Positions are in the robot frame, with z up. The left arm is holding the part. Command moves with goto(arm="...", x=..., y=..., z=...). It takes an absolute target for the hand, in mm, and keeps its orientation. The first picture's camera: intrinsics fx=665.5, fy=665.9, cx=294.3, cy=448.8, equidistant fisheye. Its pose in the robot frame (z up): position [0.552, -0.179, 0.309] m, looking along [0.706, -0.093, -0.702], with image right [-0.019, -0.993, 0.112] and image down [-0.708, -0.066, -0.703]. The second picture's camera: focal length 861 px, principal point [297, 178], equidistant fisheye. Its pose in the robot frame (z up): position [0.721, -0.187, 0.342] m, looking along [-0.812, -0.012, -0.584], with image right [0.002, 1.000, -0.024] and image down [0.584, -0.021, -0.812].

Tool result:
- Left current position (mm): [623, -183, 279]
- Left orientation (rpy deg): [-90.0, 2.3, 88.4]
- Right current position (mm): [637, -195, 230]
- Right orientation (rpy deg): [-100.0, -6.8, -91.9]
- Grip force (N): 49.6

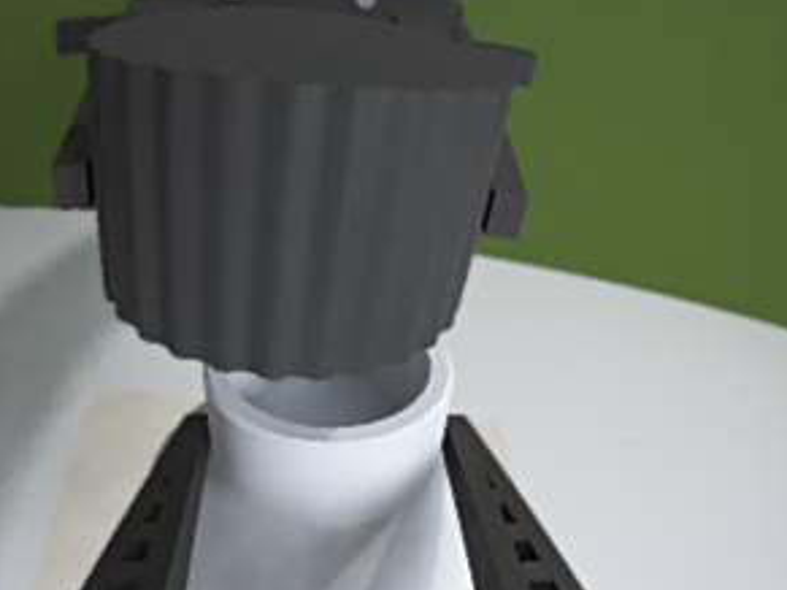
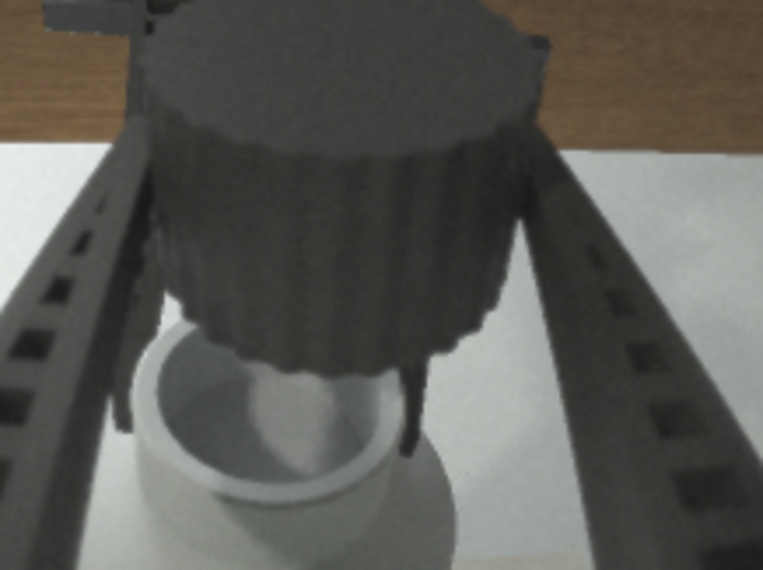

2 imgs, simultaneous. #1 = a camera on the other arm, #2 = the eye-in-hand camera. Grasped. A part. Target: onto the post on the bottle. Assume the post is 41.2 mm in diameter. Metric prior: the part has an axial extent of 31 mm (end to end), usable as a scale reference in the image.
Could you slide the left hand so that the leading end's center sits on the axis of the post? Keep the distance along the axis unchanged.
goto(arm="left", x=631, y=-190, z=280)
